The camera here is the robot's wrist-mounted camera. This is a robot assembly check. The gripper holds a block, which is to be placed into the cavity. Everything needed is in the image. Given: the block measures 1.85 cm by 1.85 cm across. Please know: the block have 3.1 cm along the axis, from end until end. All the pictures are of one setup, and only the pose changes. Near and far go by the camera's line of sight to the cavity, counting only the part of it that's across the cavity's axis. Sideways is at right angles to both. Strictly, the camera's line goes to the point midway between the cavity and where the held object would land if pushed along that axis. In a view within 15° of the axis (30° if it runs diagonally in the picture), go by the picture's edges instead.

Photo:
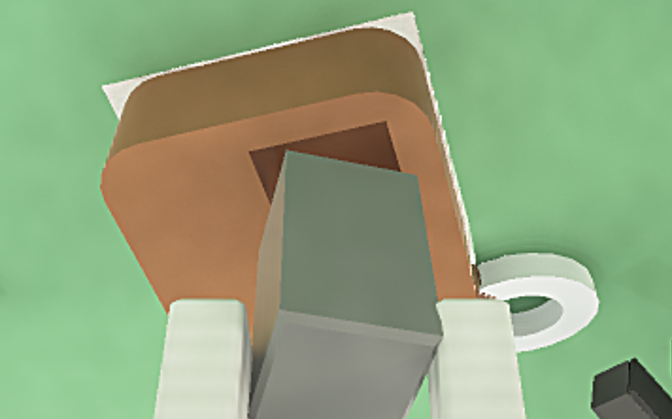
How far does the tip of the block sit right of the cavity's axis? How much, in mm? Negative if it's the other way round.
+0.1
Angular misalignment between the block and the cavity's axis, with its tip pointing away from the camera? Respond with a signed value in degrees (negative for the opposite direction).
+2
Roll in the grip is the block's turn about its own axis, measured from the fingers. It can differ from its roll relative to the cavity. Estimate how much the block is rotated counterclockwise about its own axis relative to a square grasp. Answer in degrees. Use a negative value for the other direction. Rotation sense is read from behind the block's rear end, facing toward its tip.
-14
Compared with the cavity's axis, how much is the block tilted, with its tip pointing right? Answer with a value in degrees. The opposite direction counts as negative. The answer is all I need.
-1
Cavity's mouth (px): (335, 189)
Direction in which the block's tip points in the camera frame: [-0.03, -0.54, 0.84]

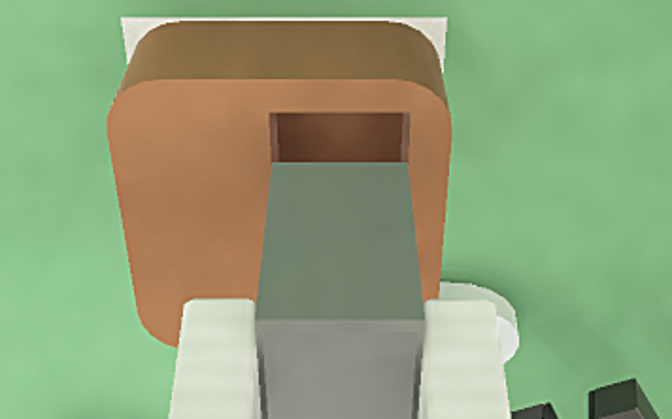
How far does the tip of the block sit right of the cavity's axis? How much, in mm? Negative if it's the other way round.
0.0
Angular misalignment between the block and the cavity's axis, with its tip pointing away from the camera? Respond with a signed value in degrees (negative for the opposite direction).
0
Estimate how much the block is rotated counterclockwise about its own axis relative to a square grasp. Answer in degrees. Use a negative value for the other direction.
0
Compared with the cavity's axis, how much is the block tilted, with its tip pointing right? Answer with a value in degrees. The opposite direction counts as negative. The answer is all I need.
0
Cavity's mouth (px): (339, 170)
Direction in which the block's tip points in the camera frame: [0.00, -0.53, 0.85]

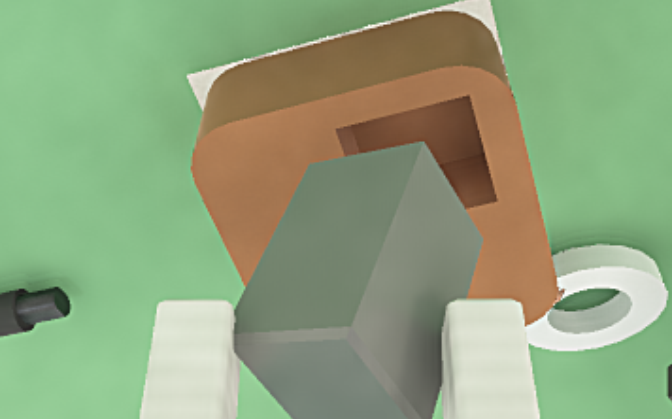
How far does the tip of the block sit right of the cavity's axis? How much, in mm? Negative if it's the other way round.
-3.5
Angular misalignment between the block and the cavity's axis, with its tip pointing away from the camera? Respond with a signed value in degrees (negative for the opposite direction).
-8
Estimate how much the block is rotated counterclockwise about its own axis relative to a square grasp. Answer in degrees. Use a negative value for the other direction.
+31
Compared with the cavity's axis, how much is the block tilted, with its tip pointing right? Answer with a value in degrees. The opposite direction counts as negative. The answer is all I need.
+20
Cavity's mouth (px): (418, 166)
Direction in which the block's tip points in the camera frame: [0.33, -0.64, 0.70]

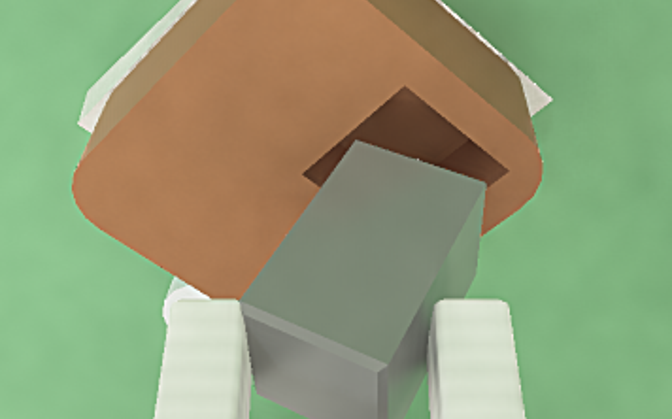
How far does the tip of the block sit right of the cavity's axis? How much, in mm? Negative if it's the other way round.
+1.8
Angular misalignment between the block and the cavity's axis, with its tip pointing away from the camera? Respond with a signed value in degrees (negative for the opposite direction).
-5
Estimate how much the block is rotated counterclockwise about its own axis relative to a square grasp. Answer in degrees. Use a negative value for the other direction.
+2
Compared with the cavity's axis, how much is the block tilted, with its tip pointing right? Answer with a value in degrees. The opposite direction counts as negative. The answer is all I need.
+26
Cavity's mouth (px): (405, 172)
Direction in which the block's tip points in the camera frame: [0.46, -0.60, 0.66]

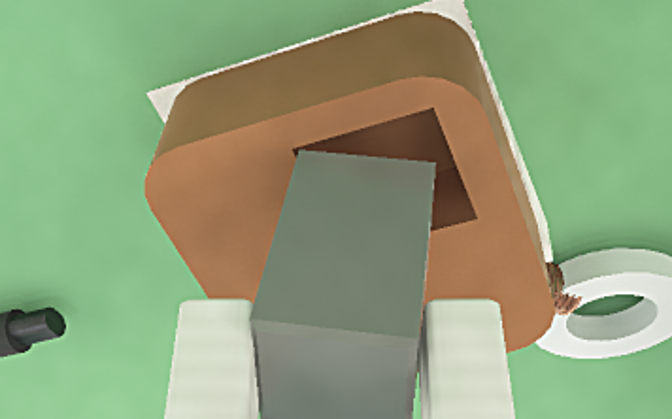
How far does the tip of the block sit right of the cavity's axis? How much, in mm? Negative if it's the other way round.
-2.8
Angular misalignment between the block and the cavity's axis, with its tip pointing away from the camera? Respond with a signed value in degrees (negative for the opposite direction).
-3
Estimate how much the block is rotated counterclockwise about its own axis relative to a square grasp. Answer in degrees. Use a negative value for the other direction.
0
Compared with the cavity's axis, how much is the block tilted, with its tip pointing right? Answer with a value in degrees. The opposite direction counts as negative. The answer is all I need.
+6
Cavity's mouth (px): (386, 184)
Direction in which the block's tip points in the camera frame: [0.15, -0.60, 0.79]

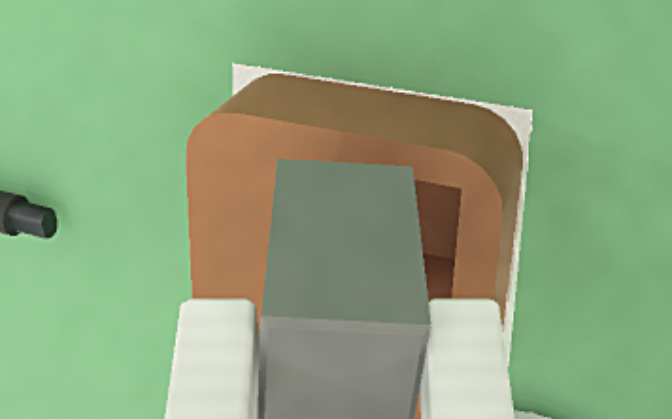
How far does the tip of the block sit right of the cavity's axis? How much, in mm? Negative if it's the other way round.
-8.0
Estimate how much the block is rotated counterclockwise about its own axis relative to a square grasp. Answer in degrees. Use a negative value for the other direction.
-4
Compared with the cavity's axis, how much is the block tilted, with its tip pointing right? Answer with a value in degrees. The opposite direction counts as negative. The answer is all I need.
-22
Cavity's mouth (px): (389, 236)
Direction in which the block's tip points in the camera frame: [0.00, -0.53, 0.85]

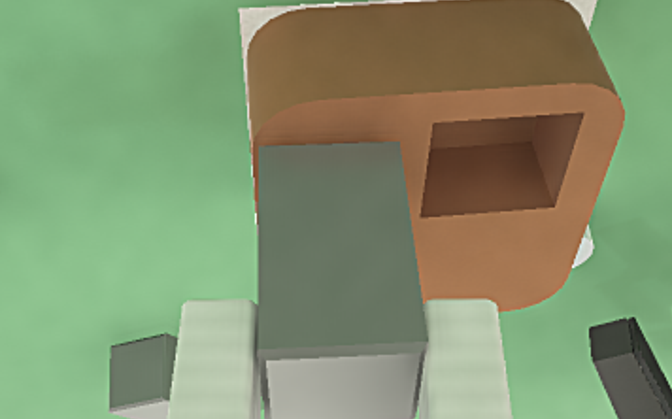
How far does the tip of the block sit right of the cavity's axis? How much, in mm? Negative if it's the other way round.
-23.7
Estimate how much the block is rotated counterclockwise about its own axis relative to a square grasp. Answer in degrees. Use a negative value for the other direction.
-1
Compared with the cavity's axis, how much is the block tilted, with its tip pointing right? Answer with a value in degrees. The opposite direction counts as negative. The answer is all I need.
+3
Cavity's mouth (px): (498, 167)
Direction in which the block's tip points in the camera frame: [-0.06, -0.72, 0.70]

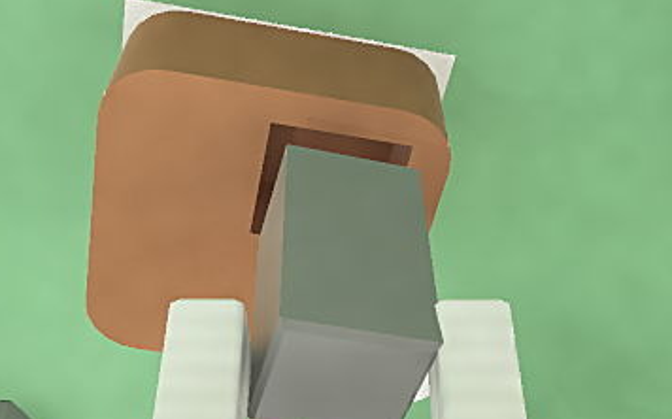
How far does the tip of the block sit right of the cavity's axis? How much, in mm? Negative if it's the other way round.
+1.1
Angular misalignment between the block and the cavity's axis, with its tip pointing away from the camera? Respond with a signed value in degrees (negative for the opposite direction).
-5
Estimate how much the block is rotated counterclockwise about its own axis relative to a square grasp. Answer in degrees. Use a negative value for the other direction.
-15
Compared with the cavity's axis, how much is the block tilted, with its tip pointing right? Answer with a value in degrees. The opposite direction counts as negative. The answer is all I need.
-1
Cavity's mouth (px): (328, 191)
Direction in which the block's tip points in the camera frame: [-0.02, -0.60, 0.80]
